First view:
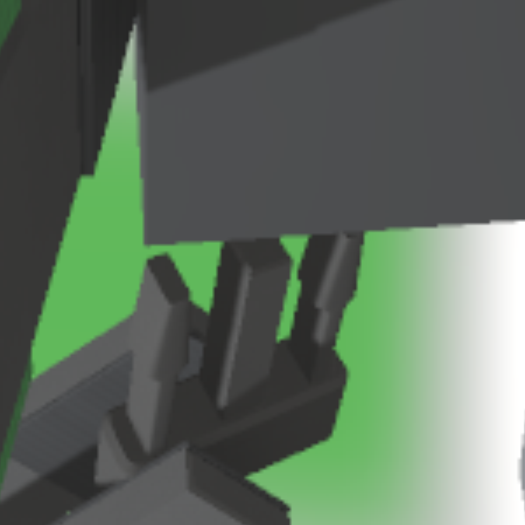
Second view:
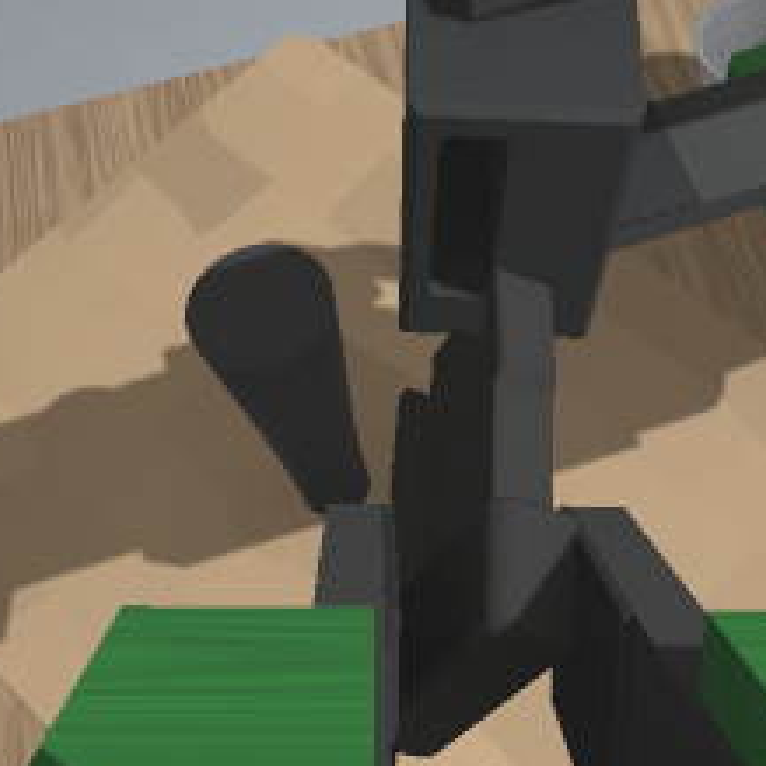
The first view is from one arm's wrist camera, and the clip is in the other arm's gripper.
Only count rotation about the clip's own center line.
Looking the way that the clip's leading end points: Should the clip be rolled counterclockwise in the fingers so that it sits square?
Yes
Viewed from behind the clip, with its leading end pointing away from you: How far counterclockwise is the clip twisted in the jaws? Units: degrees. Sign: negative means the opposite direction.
-22
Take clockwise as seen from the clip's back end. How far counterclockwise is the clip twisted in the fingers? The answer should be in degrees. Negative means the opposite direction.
-22
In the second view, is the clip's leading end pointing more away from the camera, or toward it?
Away
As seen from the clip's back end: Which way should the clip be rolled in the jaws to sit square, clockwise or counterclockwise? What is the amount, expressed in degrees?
22° counterclockwise
